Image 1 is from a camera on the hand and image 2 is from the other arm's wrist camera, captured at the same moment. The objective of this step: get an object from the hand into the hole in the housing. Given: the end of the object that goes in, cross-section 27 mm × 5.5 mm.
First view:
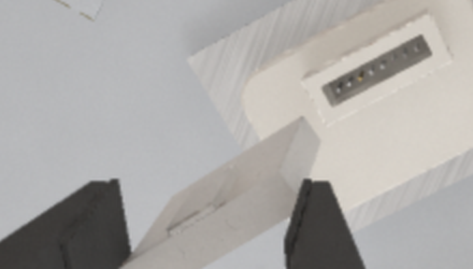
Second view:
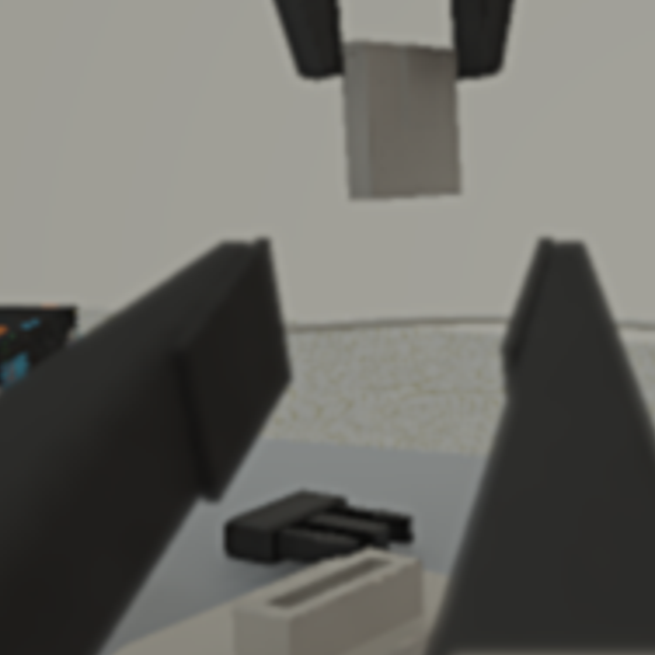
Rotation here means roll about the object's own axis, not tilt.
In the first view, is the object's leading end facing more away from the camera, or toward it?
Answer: away

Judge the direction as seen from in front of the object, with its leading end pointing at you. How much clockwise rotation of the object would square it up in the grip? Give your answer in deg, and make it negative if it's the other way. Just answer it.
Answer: -32

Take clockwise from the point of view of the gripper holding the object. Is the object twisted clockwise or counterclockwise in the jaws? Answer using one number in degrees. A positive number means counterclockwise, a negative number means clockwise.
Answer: 32
